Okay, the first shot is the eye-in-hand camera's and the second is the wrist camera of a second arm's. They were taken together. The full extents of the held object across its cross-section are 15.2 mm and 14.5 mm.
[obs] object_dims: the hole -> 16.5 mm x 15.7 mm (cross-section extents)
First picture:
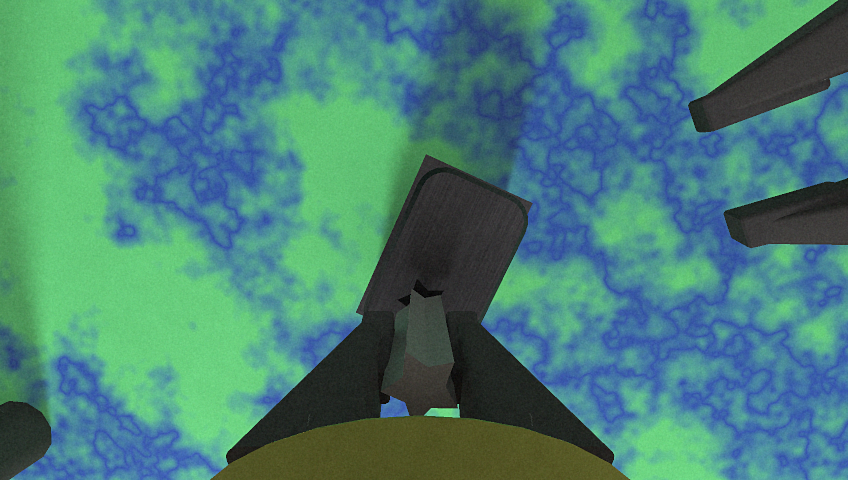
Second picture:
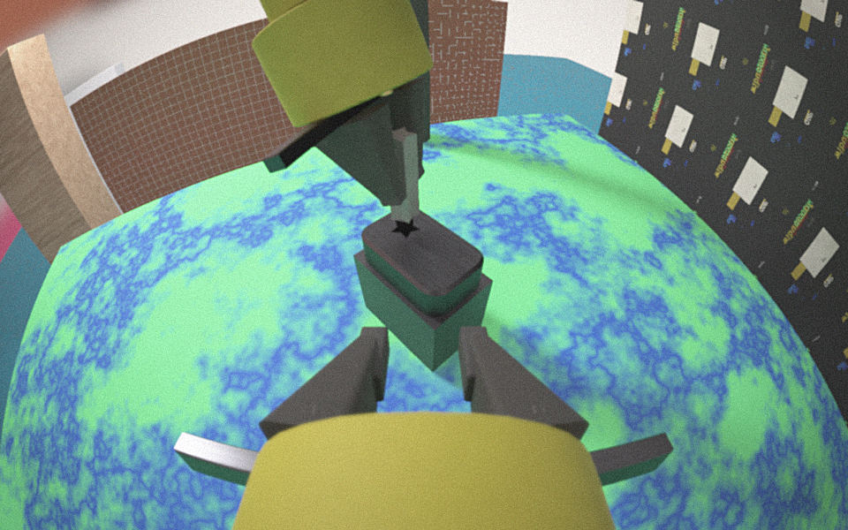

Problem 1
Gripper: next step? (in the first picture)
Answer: Roll the held object 11 deg clockwise, as seen from its tail end. Then slide it straight in.
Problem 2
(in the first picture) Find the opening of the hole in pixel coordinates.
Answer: (422, 302)
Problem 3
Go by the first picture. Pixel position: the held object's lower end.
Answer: (421, 311)
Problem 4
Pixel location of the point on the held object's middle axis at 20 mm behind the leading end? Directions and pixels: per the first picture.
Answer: (421, 335)
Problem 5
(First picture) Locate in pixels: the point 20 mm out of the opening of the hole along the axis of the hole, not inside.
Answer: (420, 322)
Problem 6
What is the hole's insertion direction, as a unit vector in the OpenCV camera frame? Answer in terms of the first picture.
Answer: [0.02, -0.12, 0.99]
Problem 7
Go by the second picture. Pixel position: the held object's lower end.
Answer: (404, 214)
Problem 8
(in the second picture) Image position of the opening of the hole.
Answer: (405, 227)
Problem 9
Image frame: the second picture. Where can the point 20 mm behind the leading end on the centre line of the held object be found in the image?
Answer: (402, 182)
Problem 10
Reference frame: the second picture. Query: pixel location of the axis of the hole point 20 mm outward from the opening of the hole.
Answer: (403, 198)
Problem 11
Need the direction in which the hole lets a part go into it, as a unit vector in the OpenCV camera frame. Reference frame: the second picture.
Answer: [0.00, 0.66, 0.75]
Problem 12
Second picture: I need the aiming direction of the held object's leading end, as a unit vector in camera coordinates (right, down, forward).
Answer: [0.02, 0.65, 0.76]
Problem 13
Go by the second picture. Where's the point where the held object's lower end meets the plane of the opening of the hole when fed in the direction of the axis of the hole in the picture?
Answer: (405, 227)
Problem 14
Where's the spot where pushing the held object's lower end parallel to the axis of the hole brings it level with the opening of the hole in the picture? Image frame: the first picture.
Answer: (421, 302)
